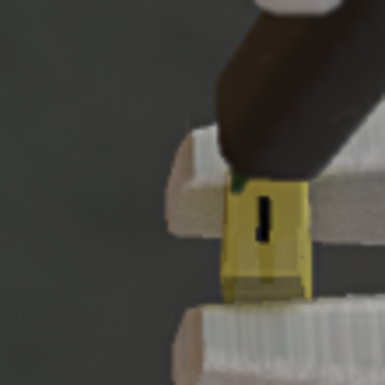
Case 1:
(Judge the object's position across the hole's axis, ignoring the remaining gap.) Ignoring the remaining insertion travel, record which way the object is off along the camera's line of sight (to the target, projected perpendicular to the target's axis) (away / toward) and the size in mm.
Toward, 3.9 mm

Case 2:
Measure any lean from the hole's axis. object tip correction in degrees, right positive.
20

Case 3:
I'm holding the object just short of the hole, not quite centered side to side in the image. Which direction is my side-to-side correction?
Rightward.

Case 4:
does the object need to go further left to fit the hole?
no

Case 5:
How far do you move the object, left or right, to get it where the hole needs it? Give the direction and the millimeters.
2.1 mm right
